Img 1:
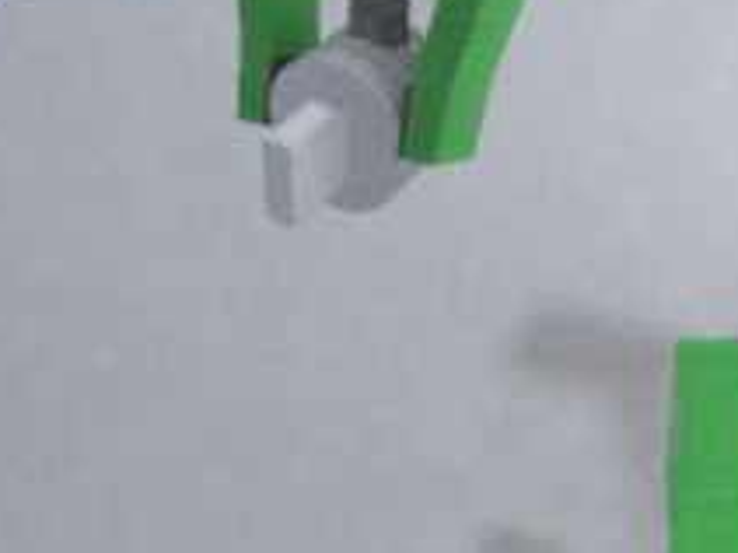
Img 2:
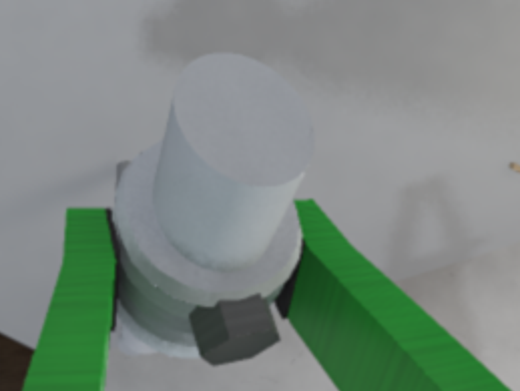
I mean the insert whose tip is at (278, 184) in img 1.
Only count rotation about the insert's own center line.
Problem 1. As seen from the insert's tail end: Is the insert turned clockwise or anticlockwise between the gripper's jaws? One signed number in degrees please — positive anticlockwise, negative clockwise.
7
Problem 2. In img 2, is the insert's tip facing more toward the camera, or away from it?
Away
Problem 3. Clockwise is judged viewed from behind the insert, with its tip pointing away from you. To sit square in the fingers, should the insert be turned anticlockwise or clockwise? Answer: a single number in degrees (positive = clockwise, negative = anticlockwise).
7
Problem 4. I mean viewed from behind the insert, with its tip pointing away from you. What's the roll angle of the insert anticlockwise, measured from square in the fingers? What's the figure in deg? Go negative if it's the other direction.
7
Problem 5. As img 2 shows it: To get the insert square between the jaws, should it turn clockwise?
Yes
